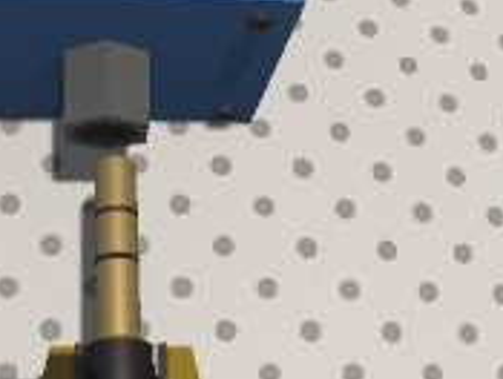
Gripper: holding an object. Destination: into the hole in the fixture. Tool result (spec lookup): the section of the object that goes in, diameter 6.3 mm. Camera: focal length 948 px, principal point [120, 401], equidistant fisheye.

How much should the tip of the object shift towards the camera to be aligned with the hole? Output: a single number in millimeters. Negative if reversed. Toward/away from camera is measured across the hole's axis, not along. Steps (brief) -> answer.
Tip at [115, 161], hole at [105, 133]
Gap along the axis ≈ 3.6 mm
Pushed straight in, it lands at [115, 139]
Its miss has a component of 5.6 px farther from the camera
Scale that way ≈ 2.38 px/mm
Offset = 5.6 / 2.38 = 2.4 mm
So: +2.4

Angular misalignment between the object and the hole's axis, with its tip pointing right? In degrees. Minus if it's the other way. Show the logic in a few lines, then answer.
Tip at [115, 161]
30 mm back along its center line: [119, 348]
If it were straight, that would be at [115, 354]
The difference has a component of 3.8 px right
At about 6.94 px/mm, that's 3.8 / 6.94 = 0.5 mm
Its back end leans asin(0.5 / 30) = 1° that way, so its tip points left
So: -1

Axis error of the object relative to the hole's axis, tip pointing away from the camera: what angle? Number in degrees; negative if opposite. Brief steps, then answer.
If it were straight, the object would be seen about 70° from end-on
It's seen about 62° from end-on
Its back end leans 70 - 62 = 8° closer to the camera, so its tip points farther from the camera
So: +8
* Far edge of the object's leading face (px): [115, 167]
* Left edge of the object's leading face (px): [100, 161]
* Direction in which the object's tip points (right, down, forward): [-0.02, -0.97, 0.24]
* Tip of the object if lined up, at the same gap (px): [105, 155]
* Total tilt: 8 degrees
